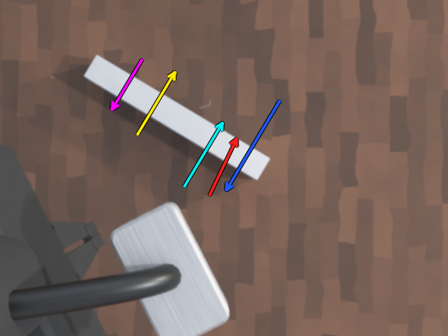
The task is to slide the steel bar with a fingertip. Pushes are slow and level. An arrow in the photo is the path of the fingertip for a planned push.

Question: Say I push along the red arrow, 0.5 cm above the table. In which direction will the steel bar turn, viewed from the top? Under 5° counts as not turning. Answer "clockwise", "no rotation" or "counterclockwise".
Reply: counterclockwise
